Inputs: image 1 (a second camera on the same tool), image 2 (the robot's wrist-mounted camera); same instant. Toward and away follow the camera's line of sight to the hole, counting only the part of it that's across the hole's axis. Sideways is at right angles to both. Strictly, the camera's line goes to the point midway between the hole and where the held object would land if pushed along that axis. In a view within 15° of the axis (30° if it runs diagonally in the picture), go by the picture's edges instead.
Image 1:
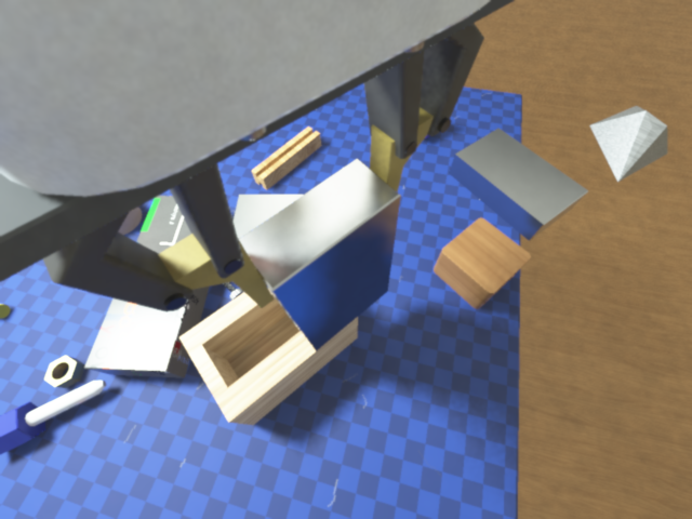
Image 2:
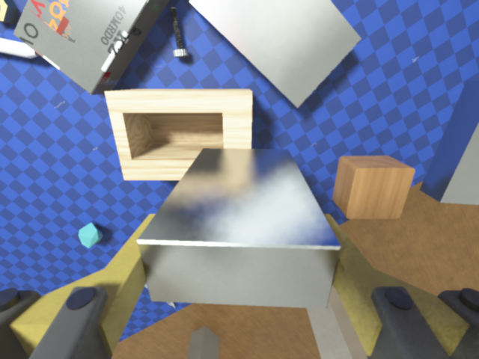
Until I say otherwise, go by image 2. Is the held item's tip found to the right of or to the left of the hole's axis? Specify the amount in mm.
right, 44.8 mm

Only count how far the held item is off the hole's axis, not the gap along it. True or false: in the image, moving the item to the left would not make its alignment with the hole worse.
True

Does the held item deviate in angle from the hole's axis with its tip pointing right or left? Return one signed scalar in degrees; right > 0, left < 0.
3

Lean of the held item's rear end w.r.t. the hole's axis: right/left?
left
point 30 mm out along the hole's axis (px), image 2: (158, 151)
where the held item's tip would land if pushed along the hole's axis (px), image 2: (245, 164)
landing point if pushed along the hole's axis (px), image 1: (340, 307)
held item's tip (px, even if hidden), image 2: (245, 165)

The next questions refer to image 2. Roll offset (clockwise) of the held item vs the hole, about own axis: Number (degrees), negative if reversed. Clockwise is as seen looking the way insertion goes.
0
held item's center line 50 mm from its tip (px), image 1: (330, 267)
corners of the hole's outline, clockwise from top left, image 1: (201, 344), (289, 281), (318, 317), (227, 388)
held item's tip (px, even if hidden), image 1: (340, 306)
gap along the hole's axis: 1.3 mm
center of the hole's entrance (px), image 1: (260, 330)
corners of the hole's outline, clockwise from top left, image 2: (122, 112), (222, 112), (224, 159), (131, 159)
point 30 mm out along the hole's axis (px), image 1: (244, 311)

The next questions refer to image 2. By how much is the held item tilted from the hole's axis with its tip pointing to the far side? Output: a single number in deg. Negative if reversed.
-1

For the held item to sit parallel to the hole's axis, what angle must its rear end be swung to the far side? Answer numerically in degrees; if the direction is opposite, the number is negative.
-1
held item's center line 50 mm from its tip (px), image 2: (242, 207)
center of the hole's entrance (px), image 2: (175, 137)
